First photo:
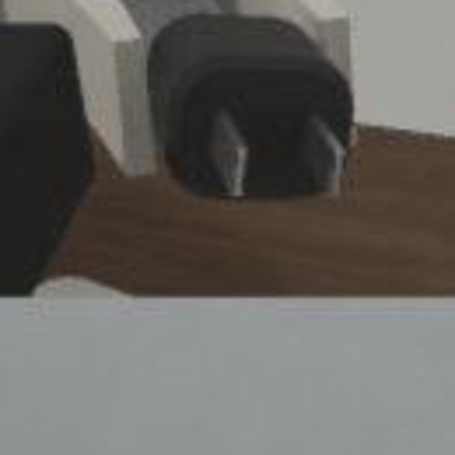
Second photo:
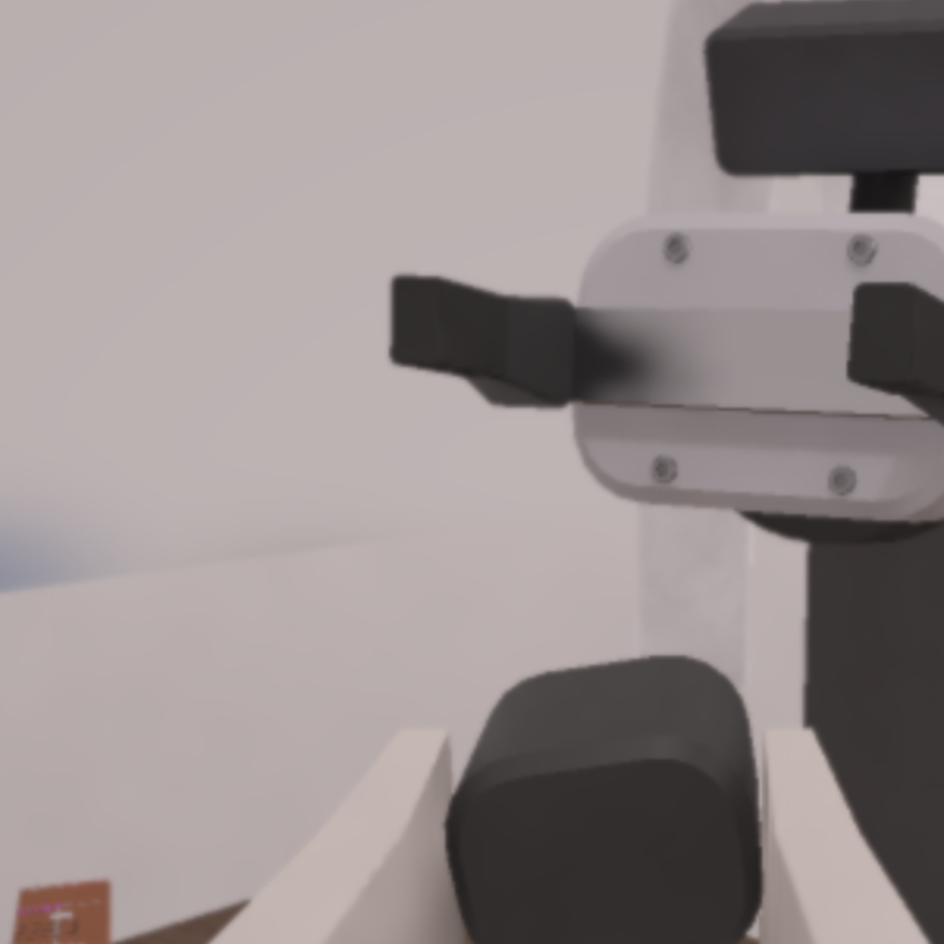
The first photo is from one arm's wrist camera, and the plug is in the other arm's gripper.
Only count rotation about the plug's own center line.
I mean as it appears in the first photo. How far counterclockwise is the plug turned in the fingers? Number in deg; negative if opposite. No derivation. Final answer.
-9
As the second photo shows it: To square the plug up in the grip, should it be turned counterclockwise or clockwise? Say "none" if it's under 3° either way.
clockwise
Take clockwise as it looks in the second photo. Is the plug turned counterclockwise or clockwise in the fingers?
counterclockwise
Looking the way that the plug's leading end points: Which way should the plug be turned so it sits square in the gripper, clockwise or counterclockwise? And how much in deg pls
clockwise, 9°
